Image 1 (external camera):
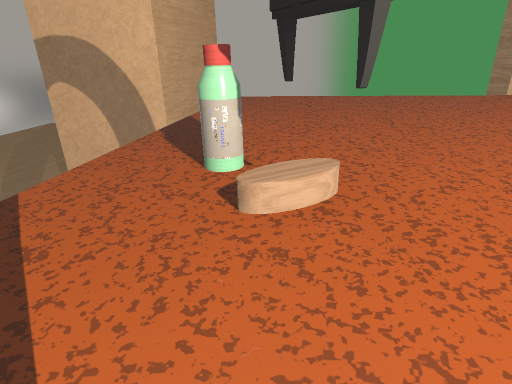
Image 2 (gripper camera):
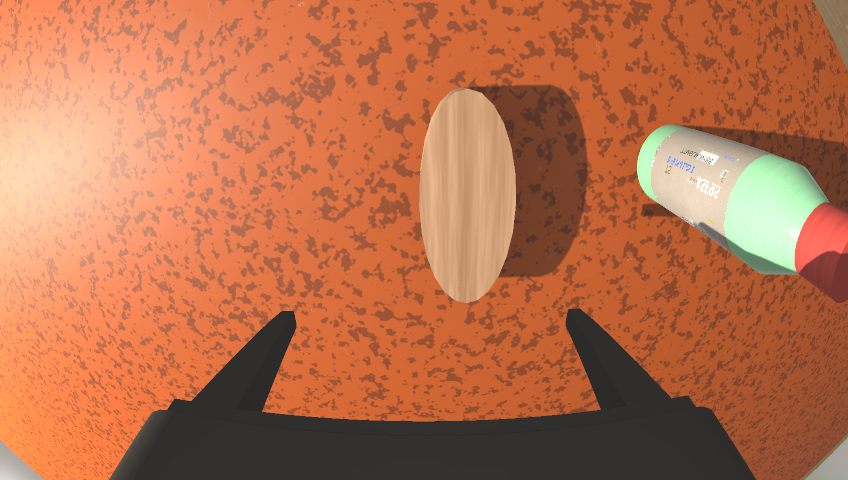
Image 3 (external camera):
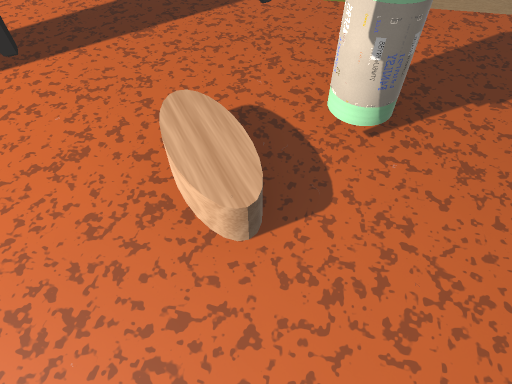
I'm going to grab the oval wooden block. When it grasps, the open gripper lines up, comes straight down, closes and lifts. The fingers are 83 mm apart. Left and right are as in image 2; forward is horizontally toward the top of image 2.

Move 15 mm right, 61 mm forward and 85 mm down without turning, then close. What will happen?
It slips out as the fingers close.

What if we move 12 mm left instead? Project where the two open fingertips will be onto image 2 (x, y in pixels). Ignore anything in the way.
(259, 316) and (528, 317)

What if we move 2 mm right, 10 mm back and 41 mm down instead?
(332, 283) and (536, 281)

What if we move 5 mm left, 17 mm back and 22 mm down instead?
(306, 322) and (528, 322)

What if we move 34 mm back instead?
(312, 396) and (548, 395)
